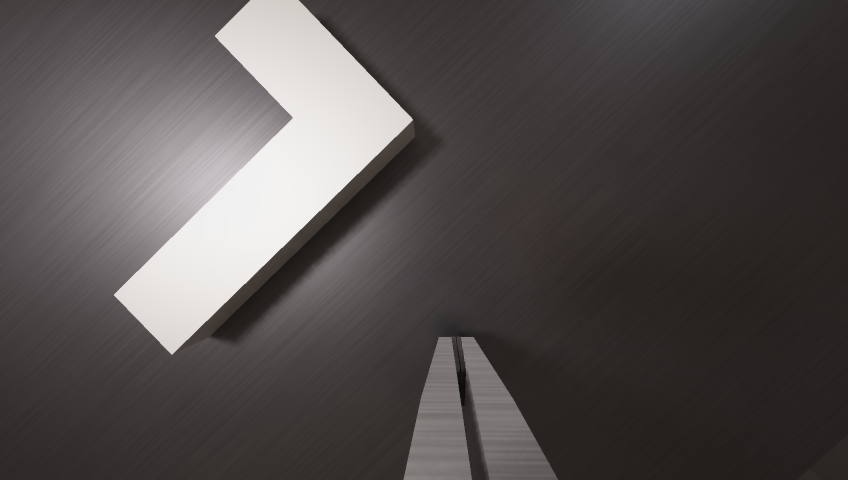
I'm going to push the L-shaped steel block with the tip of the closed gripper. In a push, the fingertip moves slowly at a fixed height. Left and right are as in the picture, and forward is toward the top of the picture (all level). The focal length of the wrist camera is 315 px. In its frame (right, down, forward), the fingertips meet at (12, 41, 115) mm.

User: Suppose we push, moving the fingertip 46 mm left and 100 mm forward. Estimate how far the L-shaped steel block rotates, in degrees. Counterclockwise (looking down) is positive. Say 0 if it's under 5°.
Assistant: 32

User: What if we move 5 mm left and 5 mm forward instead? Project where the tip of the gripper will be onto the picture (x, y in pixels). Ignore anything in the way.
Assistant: (441, 338)
